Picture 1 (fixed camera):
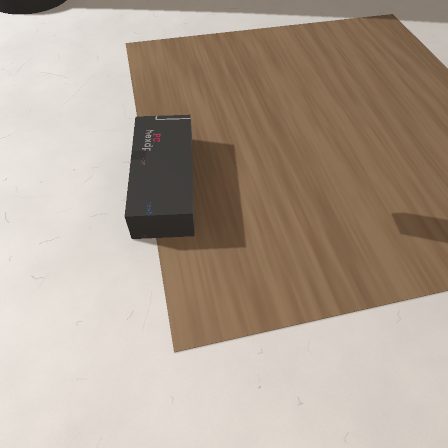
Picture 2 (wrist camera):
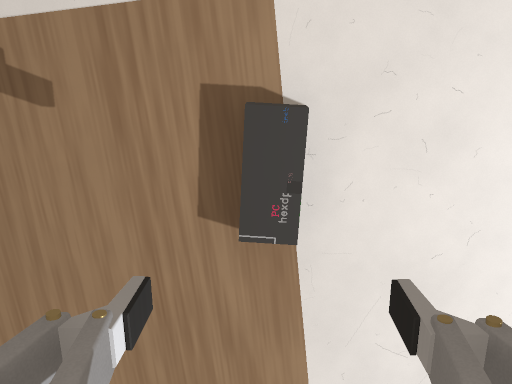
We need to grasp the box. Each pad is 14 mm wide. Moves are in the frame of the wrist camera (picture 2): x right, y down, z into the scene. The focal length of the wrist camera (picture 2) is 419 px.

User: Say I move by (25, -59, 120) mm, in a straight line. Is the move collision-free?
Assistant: Yes
